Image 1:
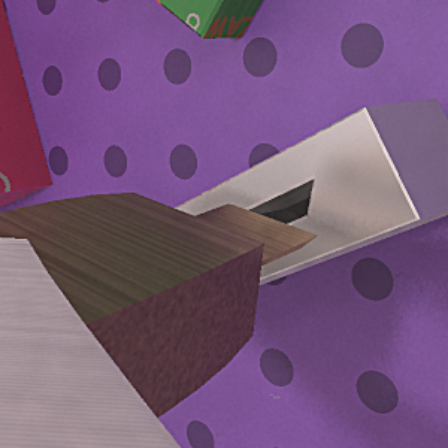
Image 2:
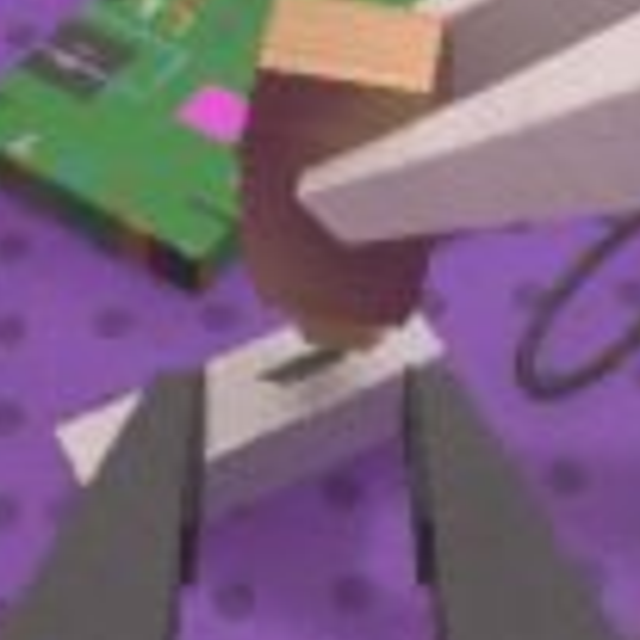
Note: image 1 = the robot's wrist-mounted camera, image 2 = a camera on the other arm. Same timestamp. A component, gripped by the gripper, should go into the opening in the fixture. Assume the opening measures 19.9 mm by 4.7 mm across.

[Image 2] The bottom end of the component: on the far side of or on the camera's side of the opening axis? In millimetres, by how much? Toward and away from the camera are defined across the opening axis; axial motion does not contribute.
camera's side, 0.1 mm
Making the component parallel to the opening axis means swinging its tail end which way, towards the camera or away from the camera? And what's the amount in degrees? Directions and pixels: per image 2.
away, 6°
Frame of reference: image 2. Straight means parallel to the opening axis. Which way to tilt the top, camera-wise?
Away from the camera.
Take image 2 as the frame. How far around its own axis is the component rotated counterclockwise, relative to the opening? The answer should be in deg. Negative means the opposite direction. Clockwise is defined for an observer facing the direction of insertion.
-39
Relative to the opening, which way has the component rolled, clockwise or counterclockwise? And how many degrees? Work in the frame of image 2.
clockwise, 39°
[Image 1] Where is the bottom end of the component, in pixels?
(271, 226)
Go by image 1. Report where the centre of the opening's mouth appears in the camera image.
(268, 215)
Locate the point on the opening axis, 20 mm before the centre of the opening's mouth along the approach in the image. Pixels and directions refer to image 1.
(187, 234)
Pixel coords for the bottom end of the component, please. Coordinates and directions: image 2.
(337, 342)
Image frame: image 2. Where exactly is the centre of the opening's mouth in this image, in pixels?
(309, 361)
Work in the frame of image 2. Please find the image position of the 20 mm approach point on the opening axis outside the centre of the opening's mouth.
(310, 293)
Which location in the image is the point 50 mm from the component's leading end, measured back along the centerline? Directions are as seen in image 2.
(345, 174)
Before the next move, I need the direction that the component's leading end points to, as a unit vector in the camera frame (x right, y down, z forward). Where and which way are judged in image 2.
[-0.01, 0.55, 0.84]
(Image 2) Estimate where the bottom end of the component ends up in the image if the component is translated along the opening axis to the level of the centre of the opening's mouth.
(336, 362)
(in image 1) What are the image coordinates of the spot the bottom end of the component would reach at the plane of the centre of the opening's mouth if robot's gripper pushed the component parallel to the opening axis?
(294, 220)
